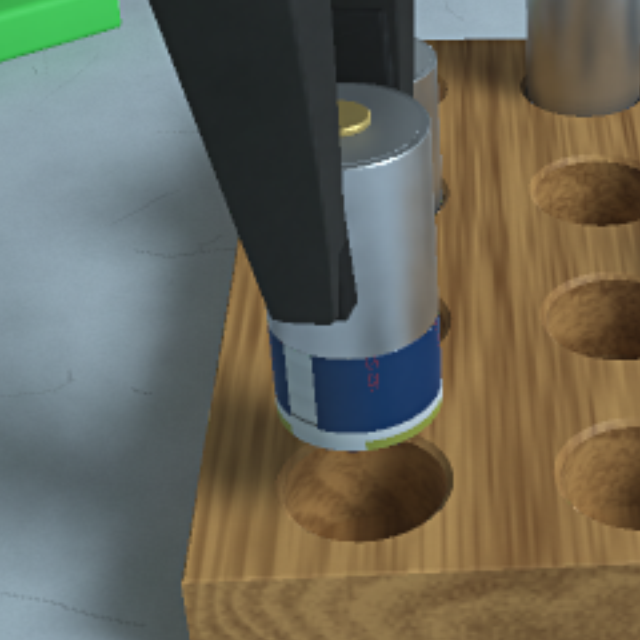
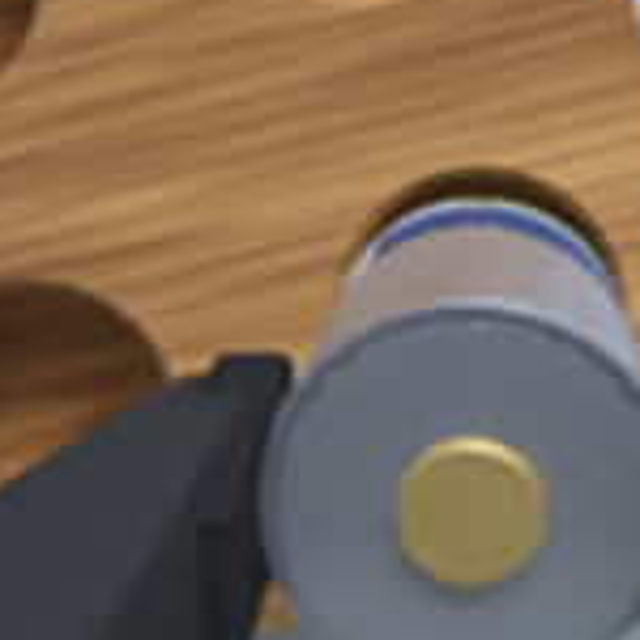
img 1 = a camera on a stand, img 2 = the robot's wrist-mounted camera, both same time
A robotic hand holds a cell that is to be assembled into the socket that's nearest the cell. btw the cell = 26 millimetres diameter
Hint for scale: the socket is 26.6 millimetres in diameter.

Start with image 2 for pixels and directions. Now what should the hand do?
It's lined up and straight, so slide it straight in.
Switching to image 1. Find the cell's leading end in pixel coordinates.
(360, 401)
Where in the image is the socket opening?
(365, 482)
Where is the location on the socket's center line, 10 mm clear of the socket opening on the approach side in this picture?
(361, 434)
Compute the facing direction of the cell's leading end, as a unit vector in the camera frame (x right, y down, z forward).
[-0.02, 0.83, 0.56]
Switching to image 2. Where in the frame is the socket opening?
(479, 312)
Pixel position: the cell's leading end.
(478, 344)
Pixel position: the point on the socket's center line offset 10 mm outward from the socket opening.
(479, 331)
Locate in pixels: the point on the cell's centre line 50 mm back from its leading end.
(469, 509)
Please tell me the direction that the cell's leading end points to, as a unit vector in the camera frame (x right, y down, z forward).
[0.00, -0.21, 0.98]
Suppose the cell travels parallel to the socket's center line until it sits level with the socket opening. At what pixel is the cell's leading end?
(479, 310)
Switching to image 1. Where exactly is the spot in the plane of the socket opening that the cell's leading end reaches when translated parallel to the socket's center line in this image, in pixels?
(366, 482)
